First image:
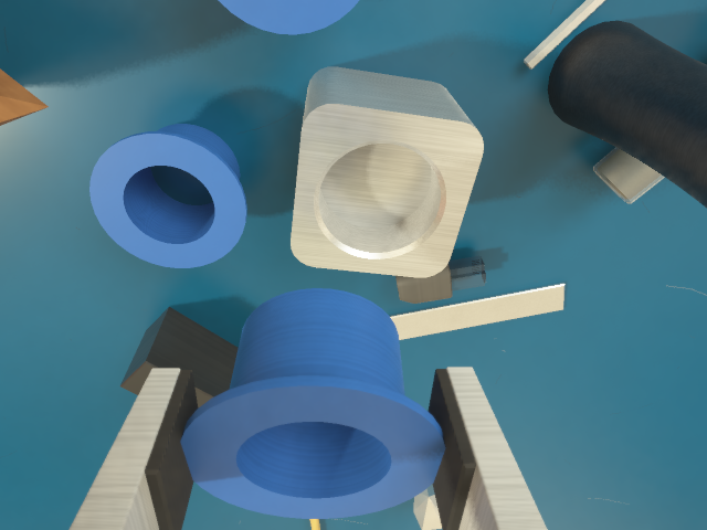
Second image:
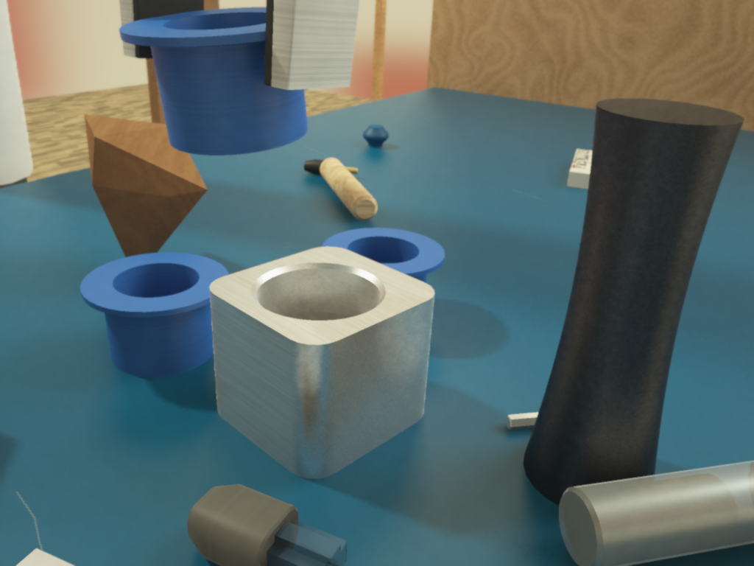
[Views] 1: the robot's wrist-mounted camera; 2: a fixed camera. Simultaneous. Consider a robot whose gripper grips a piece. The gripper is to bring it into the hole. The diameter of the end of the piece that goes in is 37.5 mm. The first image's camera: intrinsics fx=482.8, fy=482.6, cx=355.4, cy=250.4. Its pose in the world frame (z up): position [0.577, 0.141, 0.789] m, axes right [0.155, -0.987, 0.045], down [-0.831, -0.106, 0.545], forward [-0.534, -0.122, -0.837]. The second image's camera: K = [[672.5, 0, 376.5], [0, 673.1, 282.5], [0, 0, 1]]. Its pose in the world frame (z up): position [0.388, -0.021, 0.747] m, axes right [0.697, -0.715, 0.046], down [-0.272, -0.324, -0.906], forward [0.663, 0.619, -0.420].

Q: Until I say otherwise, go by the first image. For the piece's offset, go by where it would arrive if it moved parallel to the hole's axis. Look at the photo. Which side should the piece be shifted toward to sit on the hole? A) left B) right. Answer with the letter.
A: B
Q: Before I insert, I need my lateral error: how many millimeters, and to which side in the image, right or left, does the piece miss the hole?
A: 18.7 mm, left
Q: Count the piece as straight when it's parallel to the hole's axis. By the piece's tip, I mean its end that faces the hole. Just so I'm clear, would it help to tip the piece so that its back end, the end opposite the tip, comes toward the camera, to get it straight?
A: Yes
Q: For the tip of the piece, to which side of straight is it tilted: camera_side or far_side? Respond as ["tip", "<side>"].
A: ["tip", "camera_side"]
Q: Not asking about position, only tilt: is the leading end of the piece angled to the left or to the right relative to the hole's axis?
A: Right
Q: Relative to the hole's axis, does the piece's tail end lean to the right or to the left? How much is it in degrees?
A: Left, 2 degrees
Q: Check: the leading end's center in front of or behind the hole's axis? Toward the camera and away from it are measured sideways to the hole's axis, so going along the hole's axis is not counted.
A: Behind
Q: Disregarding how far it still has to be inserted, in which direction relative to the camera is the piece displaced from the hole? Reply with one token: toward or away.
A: away
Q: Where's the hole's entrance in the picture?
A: (380, 204)
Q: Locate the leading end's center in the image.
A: (320, 344)
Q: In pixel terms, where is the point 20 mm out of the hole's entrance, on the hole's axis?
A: (386, 238)
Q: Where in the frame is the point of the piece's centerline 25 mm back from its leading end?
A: (315, 443)
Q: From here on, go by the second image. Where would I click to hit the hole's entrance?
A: (319, 289)
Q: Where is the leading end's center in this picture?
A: (239, 133)
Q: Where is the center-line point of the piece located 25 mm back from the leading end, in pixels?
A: (225, 37)
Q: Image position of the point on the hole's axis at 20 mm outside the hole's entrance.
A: (319, 227)
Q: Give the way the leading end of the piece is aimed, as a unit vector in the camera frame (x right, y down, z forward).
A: [0.04, 0.87, 0.49]
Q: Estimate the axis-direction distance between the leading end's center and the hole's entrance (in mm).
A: 46.4 mm
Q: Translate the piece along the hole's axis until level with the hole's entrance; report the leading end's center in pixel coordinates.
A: (245, 286)
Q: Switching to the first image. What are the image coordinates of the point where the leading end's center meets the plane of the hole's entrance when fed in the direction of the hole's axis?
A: (323, 242)
